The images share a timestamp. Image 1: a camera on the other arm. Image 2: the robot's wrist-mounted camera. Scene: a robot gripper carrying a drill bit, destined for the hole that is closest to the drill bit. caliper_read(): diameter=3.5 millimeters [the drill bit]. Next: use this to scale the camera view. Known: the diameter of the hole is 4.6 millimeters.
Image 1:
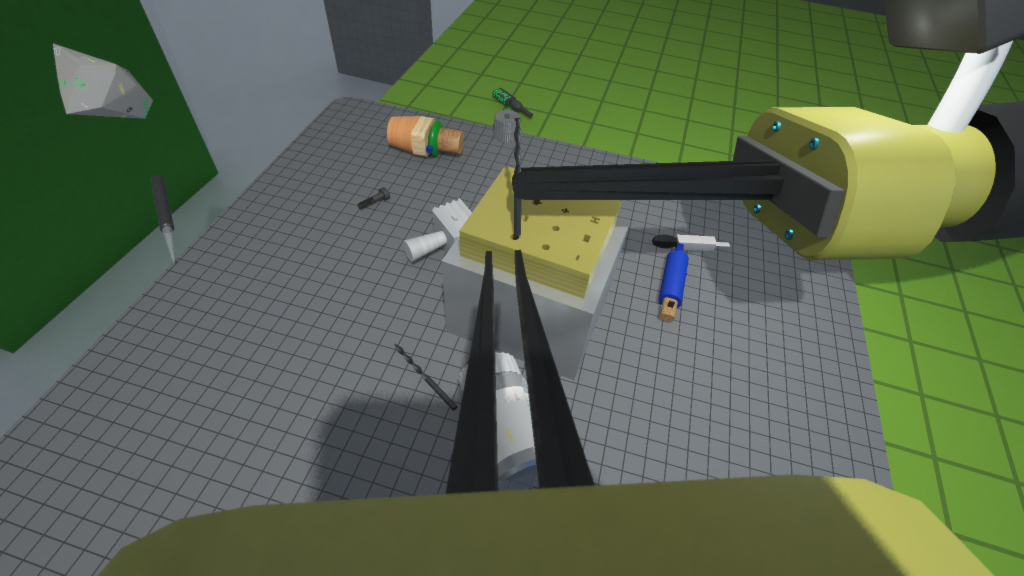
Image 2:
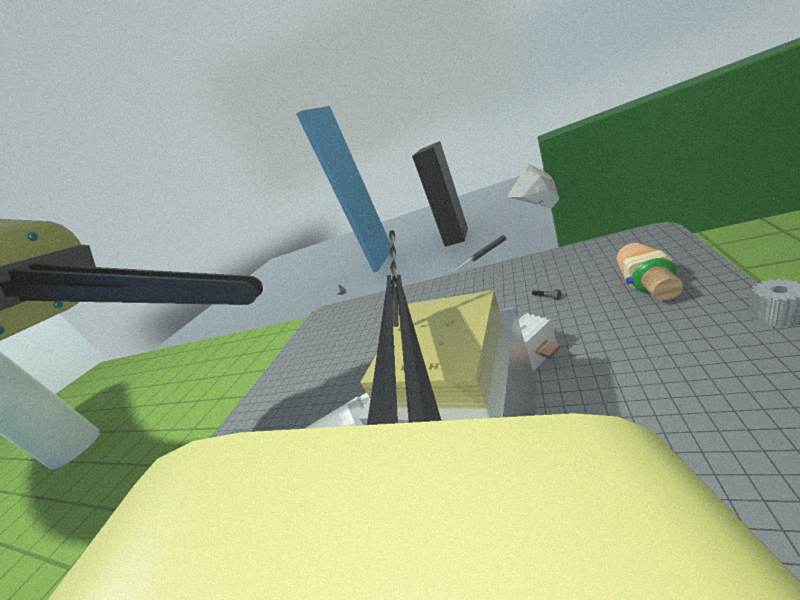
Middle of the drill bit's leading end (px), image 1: (517, 234)
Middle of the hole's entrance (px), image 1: (514, 236)
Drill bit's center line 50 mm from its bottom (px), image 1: (517, 131)
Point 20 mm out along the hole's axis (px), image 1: (517, 206)
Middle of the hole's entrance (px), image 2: (401, 328)
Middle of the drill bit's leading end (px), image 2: (395, 326)
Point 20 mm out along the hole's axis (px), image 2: (388, 300)
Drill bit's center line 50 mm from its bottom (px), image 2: (392, 241)
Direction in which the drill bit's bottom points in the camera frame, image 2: [0.03, 0.91, 0.41]
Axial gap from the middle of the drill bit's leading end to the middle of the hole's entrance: 3.7 mm
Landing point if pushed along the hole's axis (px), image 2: (398, 330)
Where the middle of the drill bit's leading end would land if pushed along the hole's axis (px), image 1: (517, 240)
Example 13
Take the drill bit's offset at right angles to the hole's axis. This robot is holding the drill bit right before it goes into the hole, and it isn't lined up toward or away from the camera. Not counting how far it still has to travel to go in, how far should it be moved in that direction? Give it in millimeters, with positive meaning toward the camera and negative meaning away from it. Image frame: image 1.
-2.1 mm
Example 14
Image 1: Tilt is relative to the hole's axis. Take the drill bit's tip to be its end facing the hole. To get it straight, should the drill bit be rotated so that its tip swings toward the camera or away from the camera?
Away from the camera
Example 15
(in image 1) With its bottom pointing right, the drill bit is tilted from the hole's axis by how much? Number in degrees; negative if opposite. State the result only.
5
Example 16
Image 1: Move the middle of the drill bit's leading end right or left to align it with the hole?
Left
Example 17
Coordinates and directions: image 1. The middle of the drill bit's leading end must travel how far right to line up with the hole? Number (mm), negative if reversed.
-1.4
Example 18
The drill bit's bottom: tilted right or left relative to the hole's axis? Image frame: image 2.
Left
